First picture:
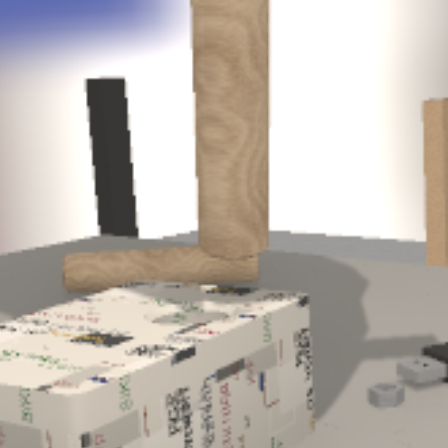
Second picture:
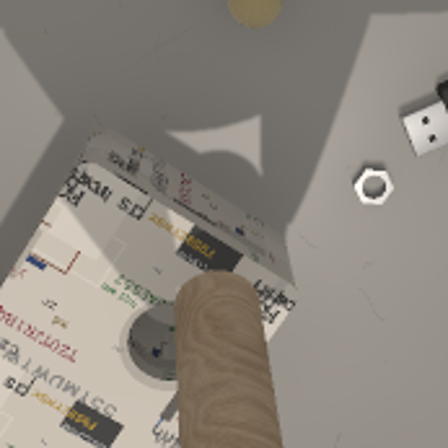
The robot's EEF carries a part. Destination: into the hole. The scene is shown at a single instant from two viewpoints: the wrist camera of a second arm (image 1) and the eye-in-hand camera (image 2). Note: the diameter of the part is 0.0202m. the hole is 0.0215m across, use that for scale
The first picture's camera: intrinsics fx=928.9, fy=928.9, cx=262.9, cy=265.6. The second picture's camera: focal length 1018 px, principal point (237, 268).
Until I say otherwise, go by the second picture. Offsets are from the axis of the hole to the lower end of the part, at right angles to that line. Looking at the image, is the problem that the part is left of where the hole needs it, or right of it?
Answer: It's right of it.
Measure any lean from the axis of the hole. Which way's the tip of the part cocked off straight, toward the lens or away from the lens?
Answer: Toward
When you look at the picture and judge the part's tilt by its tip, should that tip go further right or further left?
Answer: The tip should go further right.
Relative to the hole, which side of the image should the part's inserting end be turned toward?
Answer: Right
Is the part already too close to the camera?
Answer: Yes
